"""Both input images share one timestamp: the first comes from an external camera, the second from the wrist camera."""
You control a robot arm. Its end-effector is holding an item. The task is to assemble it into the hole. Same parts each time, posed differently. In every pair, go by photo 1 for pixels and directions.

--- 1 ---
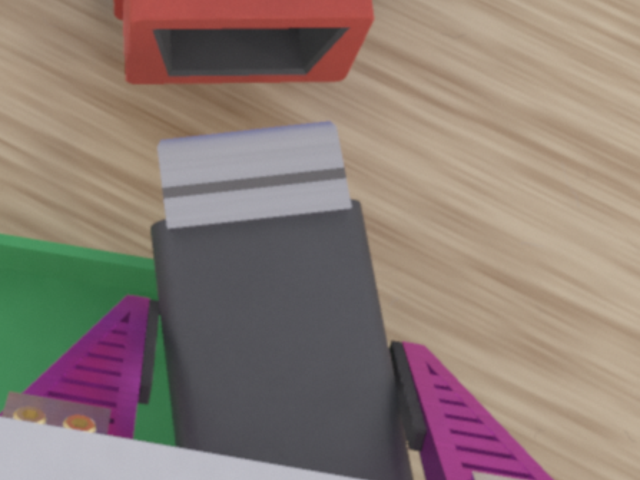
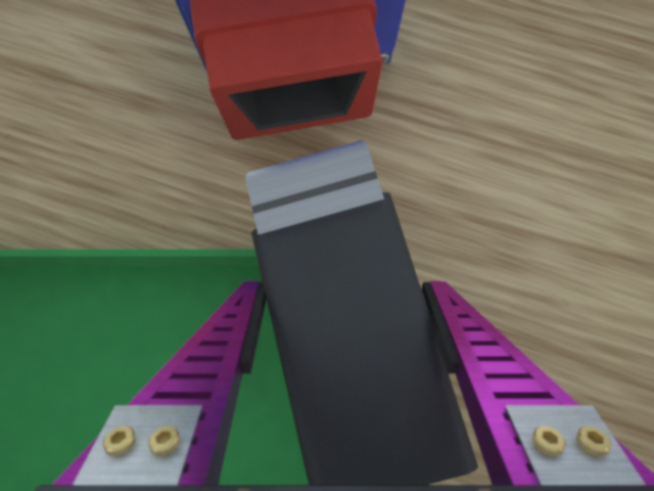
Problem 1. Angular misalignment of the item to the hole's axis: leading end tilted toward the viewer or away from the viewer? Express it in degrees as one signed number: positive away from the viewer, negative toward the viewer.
0.4
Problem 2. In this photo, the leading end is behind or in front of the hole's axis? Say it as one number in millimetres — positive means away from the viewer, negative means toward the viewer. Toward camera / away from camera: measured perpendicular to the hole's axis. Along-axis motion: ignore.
2
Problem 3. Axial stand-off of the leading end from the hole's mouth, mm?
21 mm

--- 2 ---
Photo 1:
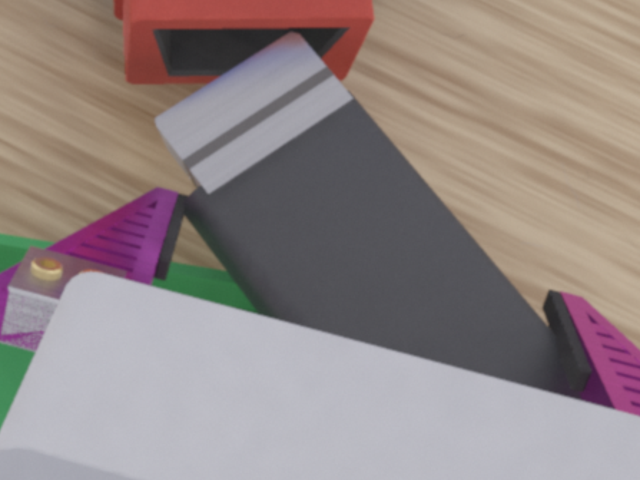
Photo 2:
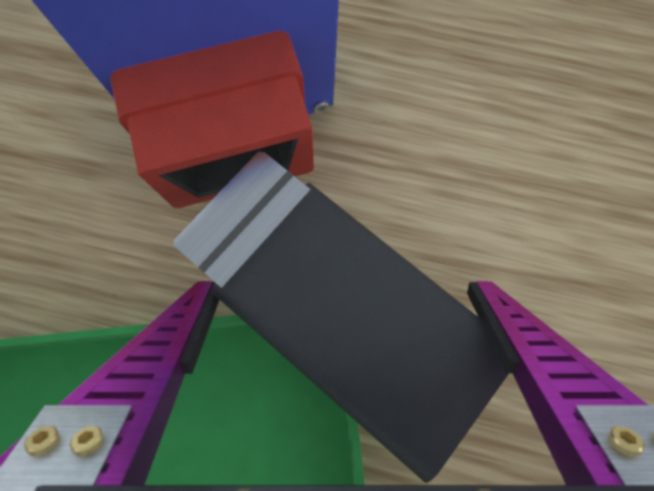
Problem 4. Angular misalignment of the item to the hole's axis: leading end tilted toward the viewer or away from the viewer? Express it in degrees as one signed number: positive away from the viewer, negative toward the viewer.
-5.0
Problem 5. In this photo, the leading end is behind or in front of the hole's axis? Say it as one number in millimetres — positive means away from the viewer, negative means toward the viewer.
-2
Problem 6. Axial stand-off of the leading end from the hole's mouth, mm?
10 mm

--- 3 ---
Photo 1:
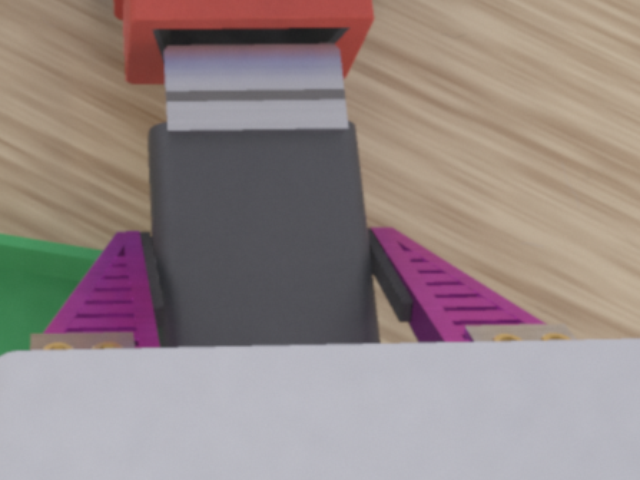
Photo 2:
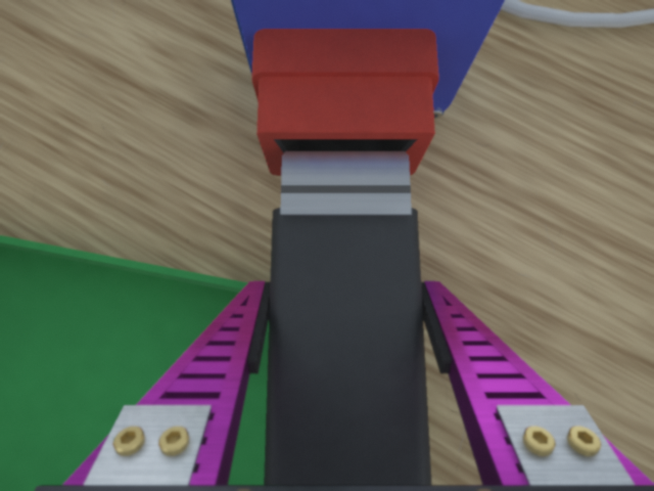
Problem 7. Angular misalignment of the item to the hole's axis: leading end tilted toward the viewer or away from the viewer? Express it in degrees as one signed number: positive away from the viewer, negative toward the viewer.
0.0
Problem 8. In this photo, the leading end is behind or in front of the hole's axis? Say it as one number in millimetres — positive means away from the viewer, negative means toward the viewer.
0
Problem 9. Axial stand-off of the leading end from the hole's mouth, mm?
3 mm

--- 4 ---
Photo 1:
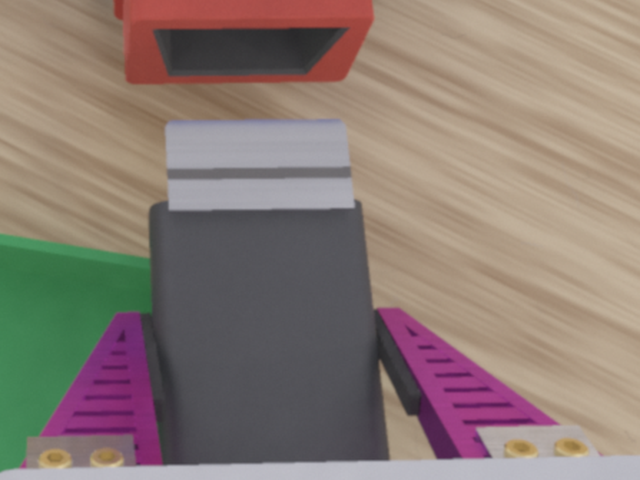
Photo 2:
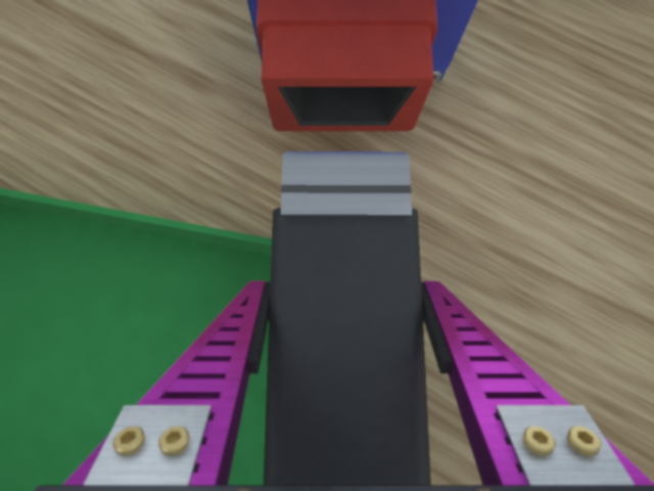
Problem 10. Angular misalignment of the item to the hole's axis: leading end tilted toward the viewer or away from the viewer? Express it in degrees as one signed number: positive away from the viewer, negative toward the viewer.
0.0
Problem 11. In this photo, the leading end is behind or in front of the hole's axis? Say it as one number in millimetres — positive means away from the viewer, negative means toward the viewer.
0
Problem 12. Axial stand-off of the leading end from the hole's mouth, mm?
20 mm

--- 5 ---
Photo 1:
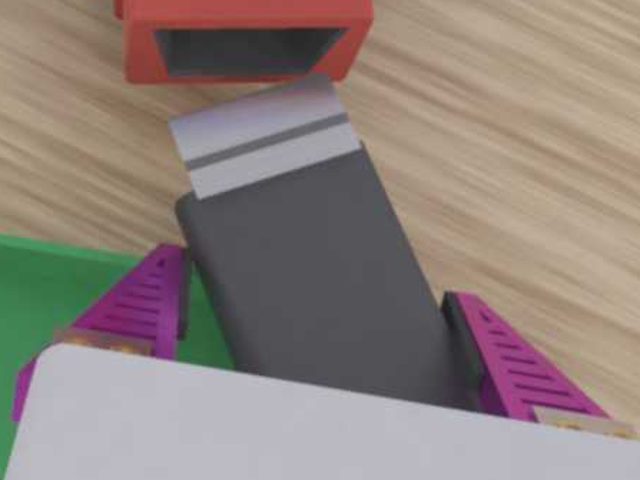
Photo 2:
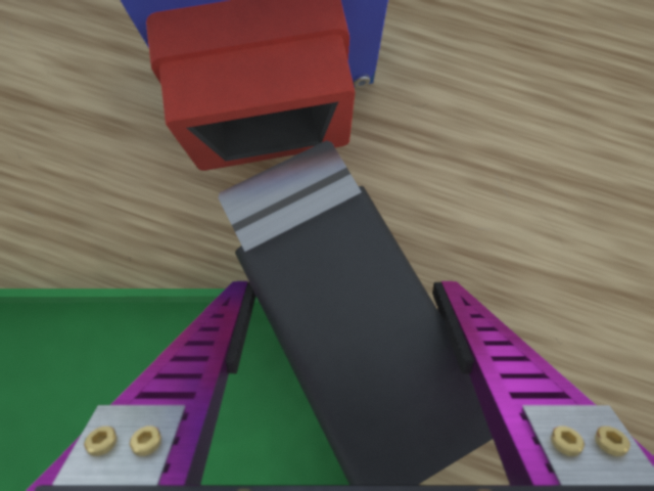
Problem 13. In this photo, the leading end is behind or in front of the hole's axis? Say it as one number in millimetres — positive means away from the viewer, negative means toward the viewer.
9
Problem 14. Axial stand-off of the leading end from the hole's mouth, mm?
10 mm
